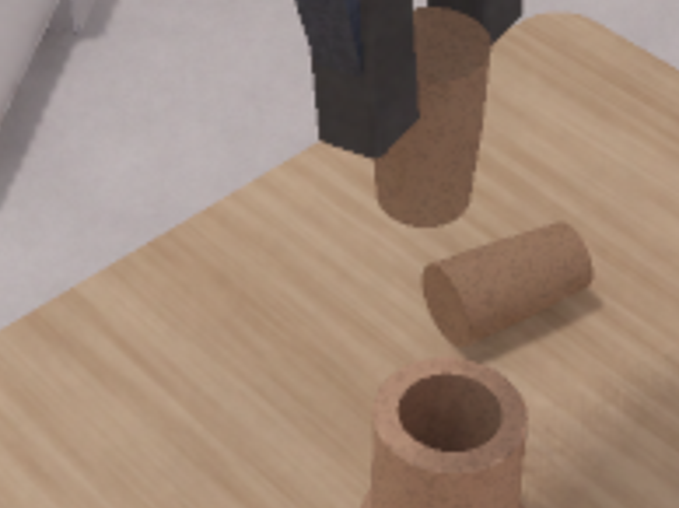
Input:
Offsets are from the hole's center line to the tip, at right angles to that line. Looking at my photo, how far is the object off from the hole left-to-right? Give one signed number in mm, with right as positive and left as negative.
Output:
-5.1 mm
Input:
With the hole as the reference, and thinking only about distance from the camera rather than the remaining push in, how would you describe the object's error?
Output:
Closer to the camera than the target
